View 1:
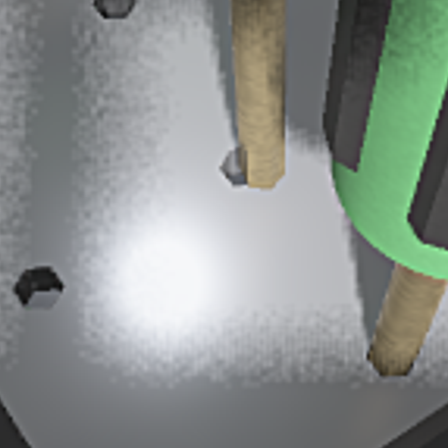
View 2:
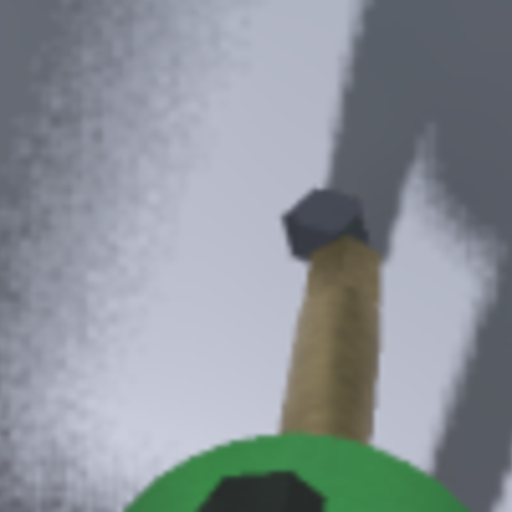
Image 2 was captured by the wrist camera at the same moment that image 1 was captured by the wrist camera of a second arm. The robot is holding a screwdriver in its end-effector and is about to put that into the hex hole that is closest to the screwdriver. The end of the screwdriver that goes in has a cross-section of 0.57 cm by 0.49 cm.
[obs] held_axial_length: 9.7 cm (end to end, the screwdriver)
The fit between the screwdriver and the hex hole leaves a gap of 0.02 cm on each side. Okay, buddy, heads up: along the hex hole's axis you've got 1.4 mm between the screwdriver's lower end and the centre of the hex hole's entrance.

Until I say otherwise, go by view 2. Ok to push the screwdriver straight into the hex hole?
Not yet. Tilt the screwdriver's rear end 2° to the right, pivoting on its tip. Roll it 13° anticlockwise, as seen from its rear end. Move the screwdriver 2 mm to the left and 3 mm nearer to the camera. Then push it straight in.
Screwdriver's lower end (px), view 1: (262, 173)
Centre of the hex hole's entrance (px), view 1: (243, 166)
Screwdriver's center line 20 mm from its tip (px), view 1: (260, 80)
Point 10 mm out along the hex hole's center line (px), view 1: (244, 123)
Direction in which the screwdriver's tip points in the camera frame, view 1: [0.03, 0.39, 0.92]
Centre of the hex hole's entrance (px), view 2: (325, 229)
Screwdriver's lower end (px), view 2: (346, 271)
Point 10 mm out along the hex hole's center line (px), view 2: (322, 283)
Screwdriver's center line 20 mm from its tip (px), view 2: (331, 386)
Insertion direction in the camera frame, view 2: [0.02, -0.42, 0.91]
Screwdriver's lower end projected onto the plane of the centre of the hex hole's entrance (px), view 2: (346, 263)
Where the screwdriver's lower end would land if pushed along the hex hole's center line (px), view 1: (262, 178)
